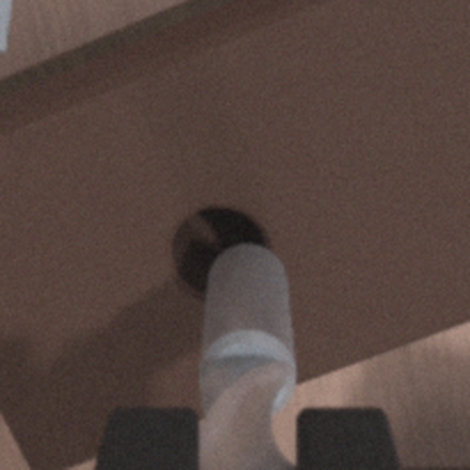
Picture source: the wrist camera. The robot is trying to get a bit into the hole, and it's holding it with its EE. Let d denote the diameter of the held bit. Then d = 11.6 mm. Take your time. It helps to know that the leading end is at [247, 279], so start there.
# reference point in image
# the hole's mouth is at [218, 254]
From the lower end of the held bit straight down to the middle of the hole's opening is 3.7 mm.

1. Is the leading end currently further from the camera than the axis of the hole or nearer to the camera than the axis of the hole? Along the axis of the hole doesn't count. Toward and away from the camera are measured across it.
further

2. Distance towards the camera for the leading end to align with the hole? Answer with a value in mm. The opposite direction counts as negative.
1.8

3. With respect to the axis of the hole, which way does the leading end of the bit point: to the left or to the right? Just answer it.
left

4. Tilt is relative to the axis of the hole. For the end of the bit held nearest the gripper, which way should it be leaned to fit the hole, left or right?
left

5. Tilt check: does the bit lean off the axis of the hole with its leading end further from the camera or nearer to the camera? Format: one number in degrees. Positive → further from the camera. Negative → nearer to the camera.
7

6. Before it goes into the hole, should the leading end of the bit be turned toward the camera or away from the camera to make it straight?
toward
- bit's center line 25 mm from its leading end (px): [247, 334]
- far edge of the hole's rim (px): [212, 298]
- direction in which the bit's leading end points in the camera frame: [0.00, -0.19, 0.98]
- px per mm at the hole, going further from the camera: 6.2
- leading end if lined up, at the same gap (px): [216, 263]
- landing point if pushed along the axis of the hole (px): [248, 270]
